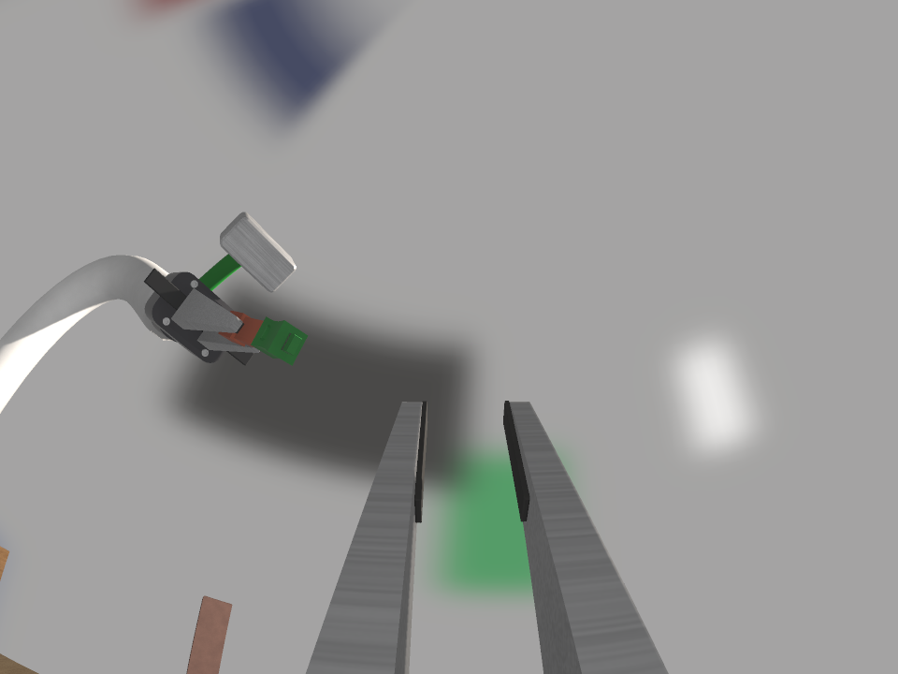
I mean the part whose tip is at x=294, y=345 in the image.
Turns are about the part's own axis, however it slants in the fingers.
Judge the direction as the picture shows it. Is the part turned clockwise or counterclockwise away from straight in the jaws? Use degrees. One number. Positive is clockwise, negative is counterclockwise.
-8

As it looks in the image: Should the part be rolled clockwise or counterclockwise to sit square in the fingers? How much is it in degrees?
clockwise, 8°

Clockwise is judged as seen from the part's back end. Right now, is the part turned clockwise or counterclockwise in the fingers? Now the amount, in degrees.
clockwise, 8°

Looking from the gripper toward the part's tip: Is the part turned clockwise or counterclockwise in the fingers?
clockwise
